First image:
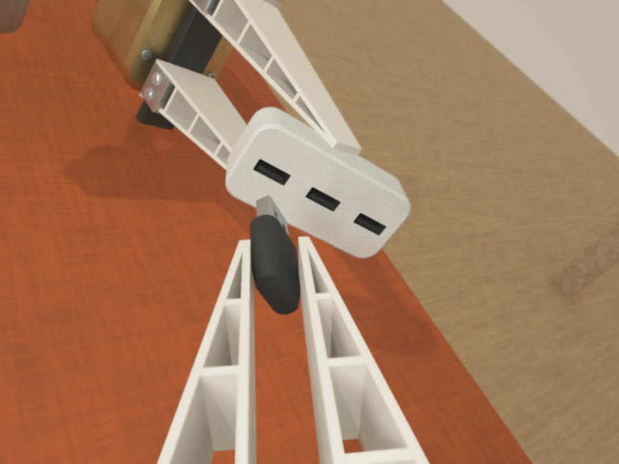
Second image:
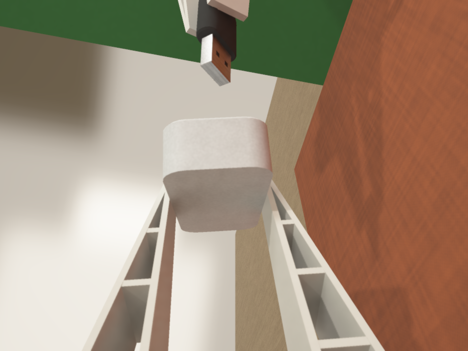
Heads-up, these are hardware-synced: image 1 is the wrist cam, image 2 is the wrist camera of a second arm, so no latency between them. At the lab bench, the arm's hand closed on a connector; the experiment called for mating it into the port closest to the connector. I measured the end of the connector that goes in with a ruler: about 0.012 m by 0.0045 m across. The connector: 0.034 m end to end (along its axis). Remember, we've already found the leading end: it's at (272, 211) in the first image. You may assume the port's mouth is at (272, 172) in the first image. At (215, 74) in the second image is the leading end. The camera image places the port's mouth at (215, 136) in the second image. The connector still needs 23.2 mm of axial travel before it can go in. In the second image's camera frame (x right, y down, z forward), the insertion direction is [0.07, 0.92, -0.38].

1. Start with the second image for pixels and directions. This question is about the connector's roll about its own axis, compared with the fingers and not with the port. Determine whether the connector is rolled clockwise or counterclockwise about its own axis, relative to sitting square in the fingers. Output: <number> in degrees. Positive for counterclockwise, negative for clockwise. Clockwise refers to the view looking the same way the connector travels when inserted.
25
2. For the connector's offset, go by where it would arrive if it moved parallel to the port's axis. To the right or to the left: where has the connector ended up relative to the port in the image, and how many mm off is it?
To the right, 1.3 mm
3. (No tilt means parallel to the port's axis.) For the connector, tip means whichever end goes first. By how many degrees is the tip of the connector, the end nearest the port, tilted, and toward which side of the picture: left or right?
5° to the left
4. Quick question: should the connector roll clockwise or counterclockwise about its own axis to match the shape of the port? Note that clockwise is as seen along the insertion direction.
counterclockwise
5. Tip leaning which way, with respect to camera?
Toward the camera.
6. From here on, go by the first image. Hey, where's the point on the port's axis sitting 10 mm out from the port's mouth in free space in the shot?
(273, 186)
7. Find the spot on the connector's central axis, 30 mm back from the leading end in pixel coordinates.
(276, 283)
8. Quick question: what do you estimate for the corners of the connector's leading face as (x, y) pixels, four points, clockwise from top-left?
(255, 200), (269, 194), (287, 222), (274, 228)
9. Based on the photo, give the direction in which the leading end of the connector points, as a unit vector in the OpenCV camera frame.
[-0.10, -0.64, 0.77]
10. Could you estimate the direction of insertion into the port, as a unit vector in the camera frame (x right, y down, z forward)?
[-0.09, -0.56, 0.82]
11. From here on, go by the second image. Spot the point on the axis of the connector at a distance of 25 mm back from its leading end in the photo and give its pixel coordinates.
(217, 20)
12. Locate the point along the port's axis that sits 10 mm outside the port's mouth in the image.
(213, 109)
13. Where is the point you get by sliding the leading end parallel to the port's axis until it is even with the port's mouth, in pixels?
(219, 136)
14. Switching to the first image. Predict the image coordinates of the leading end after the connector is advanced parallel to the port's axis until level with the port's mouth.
(269, 175)
